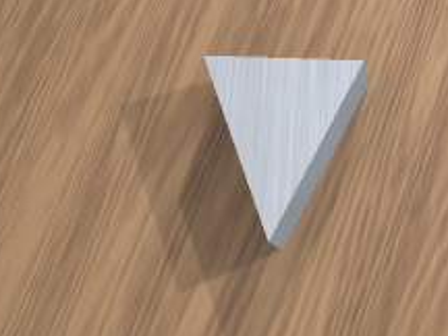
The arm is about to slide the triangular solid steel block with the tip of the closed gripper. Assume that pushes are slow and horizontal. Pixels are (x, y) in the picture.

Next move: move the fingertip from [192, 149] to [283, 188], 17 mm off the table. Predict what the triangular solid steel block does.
It slides, and turns counterclockwise by about 35° (seen from above).
